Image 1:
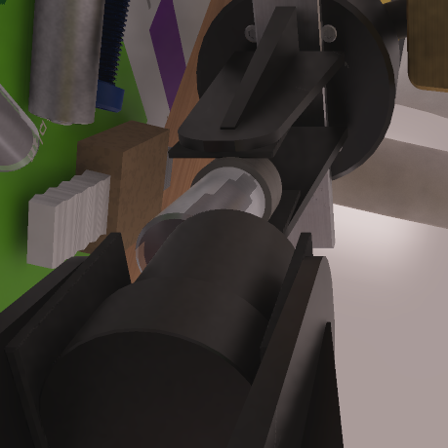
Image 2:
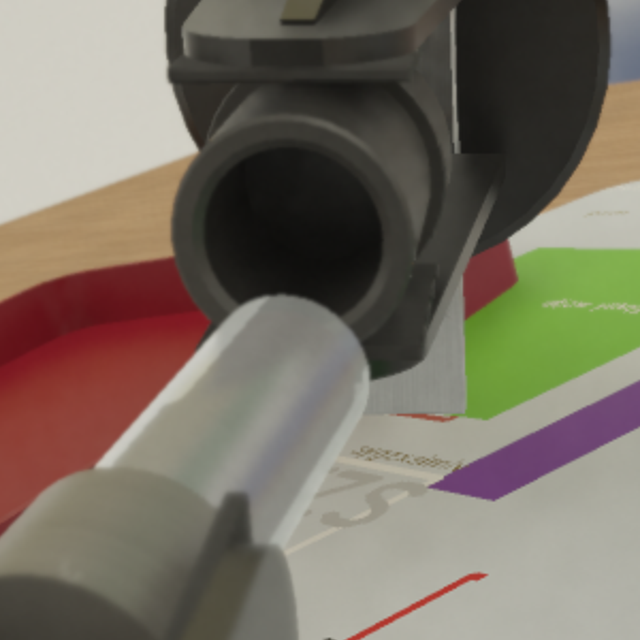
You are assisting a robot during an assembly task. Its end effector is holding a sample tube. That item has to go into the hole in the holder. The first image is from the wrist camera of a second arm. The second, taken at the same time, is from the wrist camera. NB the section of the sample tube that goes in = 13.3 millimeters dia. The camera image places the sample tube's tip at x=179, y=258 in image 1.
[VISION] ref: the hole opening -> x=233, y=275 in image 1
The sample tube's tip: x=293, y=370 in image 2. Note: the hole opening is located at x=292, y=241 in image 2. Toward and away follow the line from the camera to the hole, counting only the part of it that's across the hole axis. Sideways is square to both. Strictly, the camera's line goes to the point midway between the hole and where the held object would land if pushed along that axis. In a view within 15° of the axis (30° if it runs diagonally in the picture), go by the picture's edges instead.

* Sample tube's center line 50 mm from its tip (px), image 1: x=240, y=190
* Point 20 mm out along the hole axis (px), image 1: x=258, y=224
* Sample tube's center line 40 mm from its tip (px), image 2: x=133, y=590
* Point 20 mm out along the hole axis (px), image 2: x=257, y=309
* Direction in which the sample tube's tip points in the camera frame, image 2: [0.13, -0.50, 0.86]
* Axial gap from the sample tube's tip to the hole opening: 5.8 mm
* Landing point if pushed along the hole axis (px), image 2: x=301, y=349
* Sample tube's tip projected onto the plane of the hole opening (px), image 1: x=168, y=275
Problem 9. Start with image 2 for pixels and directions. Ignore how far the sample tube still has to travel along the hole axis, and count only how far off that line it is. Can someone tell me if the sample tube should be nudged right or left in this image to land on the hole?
It should be nudged left.
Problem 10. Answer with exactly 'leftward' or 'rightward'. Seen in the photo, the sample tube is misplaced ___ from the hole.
rightward
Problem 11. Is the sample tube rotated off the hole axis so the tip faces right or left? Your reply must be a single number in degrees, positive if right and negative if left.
+6
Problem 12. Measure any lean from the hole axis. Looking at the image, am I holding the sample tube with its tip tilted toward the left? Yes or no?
No
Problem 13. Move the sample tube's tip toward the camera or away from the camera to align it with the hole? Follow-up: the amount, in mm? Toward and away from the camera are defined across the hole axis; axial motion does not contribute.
Toward, 8.1 mm
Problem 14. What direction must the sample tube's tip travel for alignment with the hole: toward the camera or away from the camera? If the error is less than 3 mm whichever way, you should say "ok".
Toward
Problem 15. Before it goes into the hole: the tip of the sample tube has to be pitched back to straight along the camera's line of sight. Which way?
Away from the lens
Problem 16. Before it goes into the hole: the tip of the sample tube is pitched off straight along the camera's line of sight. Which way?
Toward the lens
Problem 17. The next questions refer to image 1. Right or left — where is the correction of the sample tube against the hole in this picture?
Right
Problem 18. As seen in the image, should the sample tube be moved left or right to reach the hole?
Right
